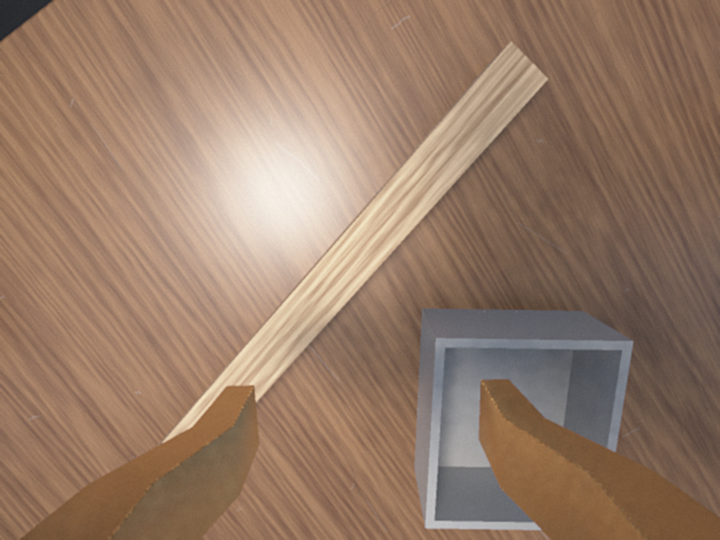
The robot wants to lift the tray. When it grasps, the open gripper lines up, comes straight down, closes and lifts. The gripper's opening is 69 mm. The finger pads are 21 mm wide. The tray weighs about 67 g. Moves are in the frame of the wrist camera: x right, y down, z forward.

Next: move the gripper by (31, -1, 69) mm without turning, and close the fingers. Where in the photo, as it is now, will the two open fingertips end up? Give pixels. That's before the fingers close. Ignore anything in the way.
(357, 364) and (504, 361)

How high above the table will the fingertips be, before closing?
22 mm

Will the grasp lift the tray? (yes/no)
yes
